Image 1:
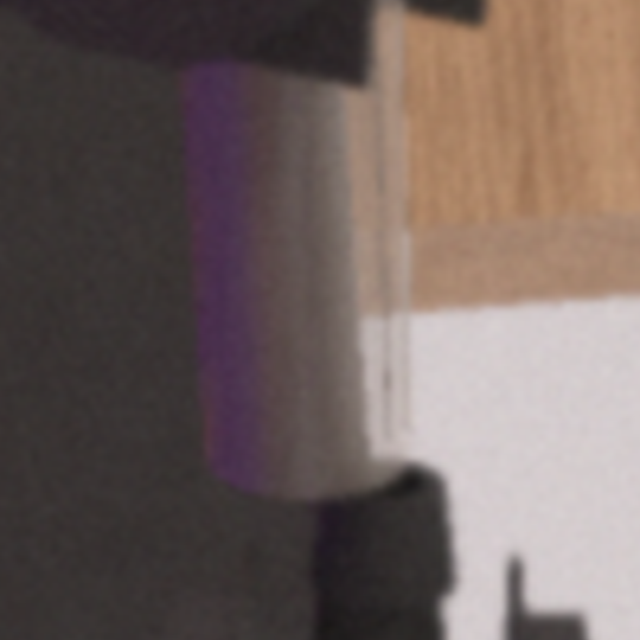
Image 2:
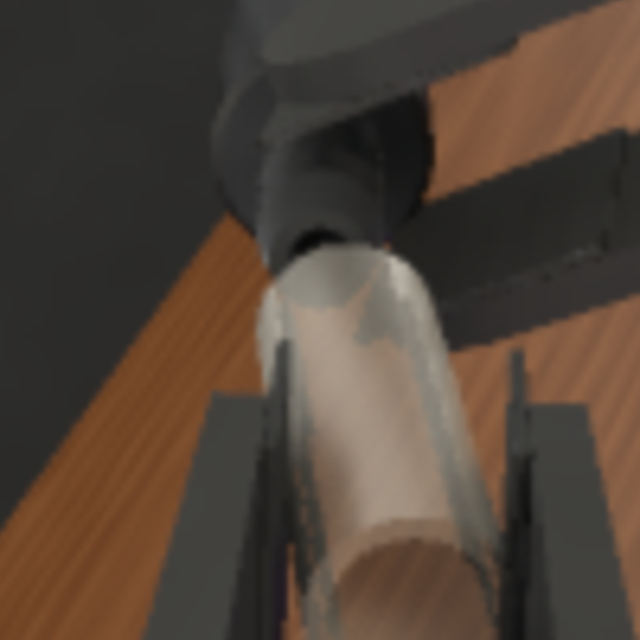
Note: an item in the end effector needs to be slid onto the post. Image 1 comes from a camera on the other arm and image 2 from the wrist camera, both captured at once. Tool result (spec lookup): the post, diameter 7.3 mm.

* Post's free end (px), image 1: (388, 482)
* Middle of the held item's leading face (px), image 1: (310, 454)
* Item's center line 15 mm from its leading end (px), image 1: (296, 156)
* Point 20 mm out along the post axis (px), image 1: (408, 73)
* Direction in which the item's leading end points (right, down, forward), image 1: [0.02, 0.85, 0.53]
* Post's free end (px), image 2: (320, 260)
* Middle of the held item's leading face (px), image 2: (346, 327)
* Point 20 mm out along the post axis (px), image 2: (319, 380)
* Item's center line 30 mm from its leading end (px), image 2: (397, 556)
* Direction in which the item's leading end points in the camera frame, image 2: [-0.09, -0.40, 0.91]
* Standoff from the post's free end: 1 mm
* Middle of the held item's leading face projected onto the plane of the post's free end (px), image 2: (346, 321)
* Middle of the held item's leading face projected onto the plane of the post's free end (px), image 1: (309, 476)
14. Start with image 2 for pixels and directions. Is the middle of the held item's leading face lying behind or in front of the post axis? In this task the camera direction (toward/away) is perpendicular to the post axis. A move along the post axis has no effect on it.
Behind
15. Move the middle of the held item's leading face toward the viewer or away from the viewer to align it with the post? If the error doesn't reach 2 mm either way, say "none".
Toward
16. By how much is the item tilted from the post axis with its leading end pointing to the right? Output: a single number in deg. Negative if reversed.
-4.5
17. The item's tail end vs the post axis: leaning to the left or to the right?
Right
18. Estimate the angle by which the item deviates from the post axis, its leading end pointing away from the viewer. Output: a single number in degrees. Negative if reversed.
-2.5
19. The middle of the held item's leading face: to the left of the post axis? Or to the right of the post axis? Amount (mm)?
Right, 1 mm
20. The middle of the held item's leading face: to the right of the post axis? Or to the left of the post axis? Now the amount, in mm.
Right, 1 mm
